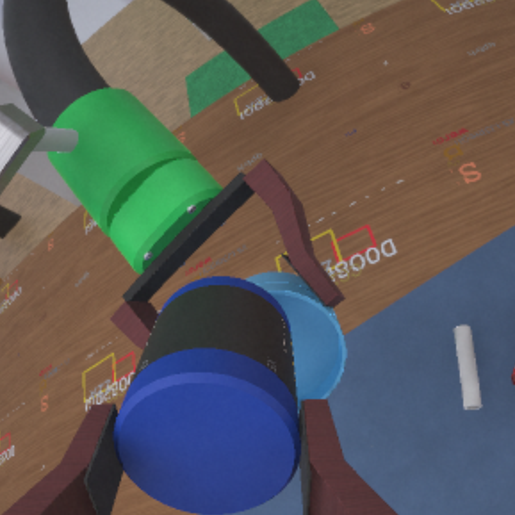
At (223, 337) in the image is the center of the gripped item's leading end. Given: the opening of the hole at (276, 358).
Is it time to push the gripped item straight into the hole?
No. Tilt the gripped item's rear end 6° nearer to the camera, pivoting on its leading end. Shift the gripped item 0.0248 m to the right and 0.0194 m further from the camera. Then guide it straight in.
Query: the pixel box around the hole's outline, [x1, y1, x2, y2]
[211, 295, 342, 414]
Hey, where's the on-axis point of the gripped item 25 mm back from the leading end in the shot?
(218, 369)
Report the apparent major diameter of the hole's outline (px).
131
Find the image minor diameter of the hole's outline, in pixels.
118
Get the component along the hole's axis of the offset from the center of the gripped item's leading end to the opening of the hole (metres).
0.0251
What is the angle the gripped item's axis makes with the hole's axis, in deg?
6
